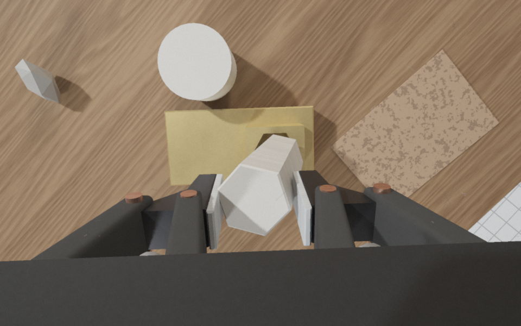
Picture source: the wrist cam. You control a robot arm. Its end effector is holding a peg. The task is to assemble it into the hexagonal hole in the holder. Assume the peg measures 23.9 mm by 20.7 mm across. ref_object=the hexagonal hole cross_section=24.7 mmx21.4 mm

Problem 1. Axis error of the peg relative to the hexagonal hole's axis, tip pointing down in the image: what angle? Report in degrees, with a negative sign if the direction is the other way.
-2
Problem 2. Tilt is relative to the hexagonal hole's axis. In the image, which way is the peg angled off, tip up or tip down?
Tip up
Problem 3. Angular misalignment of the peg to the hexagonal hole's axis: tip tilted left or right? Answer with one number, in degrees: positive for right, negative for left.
10
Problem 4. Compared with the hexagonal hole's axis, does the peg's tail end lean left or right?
left
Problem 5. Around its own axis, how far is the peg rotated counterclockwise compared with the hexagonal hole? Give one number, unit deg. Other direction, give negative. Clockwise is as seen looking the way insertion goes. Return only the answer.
-13
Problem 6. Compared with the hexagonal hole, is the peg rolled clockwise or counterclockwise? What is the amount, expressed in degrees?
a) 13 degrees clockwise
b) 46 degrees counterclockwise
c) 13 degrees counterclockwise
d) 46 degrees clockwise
a
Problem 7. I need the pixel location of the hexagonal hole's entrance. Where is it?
(275, 152)
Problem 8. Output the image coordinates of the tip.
(280, 156)
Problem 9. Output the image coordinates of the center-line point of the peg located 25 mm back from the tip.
(273, 166)
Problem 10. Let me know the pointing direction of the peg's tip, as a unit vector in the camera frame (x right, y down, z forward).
[0.18, -0.20, 0.96]
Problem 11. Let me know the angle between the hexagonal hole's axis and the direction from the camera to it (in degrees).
8
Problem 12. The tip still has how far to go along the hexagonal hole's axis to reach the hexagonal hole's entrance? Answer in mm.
Unclear from nearly end-on: probably 0 to 15 mm. A side view would help.
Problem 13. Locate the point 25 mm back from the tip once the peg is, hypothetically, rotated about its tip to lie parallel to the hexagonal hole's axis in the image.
(283, 164)
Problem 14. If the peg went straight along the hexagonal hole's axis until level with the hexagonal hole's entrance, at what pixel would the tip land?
(279, 153)
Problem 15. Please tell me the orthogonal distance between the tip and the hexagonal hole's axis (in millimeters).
2.3
